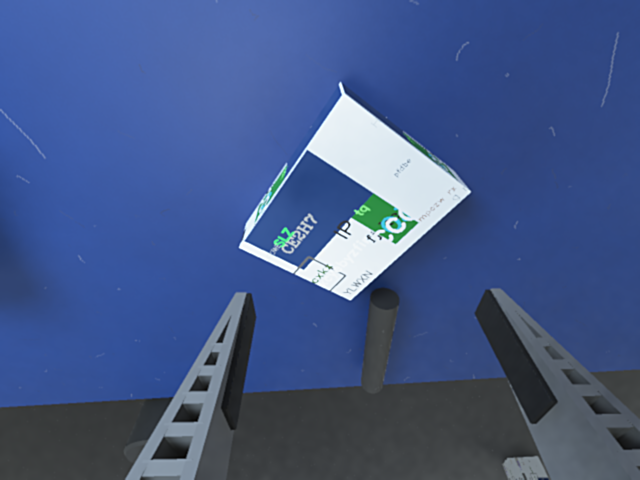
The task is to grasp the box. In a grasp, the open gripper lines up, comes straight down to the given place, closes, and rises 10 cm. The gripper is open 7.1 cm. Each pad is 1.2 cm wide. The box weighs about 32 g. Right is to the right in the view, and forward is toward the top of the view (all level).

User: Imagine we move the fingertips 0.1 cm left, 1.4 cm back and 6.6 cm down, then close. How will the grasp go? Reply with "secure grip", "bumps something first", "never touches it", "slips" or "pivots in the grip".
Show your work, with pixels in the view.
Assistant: Open fingertips: (275, 221) and (413, 219)
Their height above the table: 0.9 cm
Way in: a finger hits the box at (423, 222).
Answer: bumps something first
